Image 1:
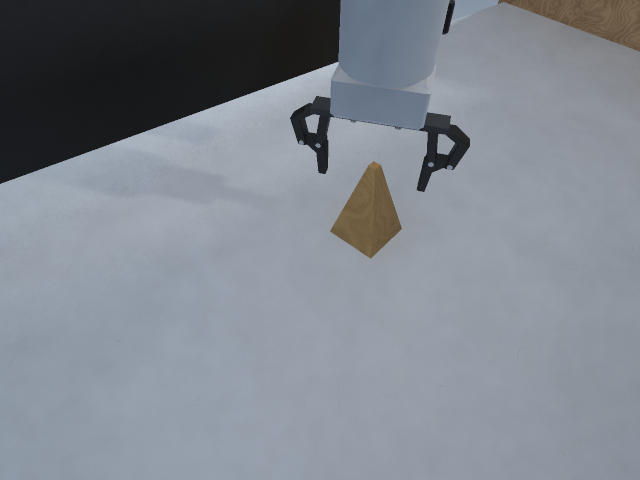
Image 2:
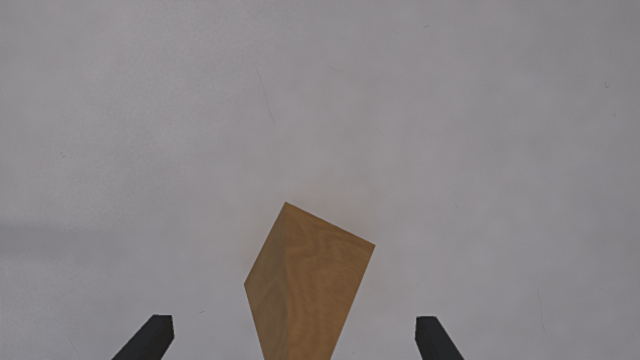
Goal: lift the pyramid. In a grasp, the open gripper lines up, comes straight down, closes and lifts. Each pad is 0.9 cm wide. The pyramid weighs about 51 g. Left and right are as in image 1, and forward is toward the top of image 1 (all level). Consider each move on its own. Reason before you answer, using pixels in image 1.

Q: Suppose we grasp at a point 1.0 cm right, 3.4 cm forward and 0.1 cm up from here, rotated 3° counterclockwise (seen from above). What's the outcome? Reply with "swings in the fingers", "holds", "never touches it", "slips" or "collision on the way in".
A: Open fingertips: (336, 149) and (422, 160)
Their height above the table: 6.1 cm
Way in: clear.
Between the pads: nothing. They close 2.7 cm to the side of it.
Answer: never touches it

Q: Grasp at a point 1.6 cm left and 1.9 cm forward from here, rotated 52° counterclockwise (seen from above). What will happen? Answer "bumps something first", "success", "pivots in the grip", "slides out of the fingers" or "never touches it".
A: Open fingertips: (316, 183) and (384, 149)
Their height above the table: 6.0 cm
Way in: clear.
Between the pads: nothing. They close 1.6 cm to the side of it.
Answer: never touches it

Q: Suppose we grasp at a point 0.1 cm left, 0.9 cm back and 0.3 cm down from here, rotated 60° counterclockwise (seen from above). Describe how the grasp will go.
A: Open fingertips: (339, 211) and (399, 167)
Their height above the table: 5.6 cm
Way in: clear.
The fingers overlap it by 2.6 cm from their tips.
Width at the pads: 2.1 cm
Once gripped, the pads press on it about 15° from head-on.
Weight: about 51 g
Center of mass: (368, 213), 0.1 cm horizontally from the middle of where it's gripped
The pads can hold that.
Answer: It's held firmly, and lifts cleanly.

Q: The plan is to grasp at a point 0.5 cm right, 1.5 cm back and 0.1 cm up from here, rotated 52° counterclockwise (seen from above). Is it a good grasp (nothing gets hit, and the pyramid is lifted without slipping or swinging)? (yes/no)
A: Open fingertips: (341, 210) and (411, 171)
Their height above the table: 6.0 cm
Way in: clear.
The fingers overlap it by 2.2 cm from their tips.
Width at the pads: 1.9 cm
Once gripped, the pads press on it about 20° from head-on.
Weight: about 51 g
Center of mass: (368, 213), 0.7 cm horizontally from the middle of where it's gripped
The pads can hold that.
Answer: yes

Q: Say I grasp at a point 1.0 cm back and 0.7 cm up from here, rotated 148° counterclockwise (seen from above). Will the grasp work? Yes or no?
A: Open fingertips: (339, 158) and (409, 205)
Their height above the table: 6.7 cm
Way in: clear.
The fingers overlap it by 1.6 cm from their tips.
Width at the pads: 1.6 cm
Once gripped, the pads press on it about 15° from head-on.
Weight: about 51 g
Center of mass: (368, 213), 0.1 cm horizontally from the middle of where it's gripped
The pads can hold that.
Answer: Yes
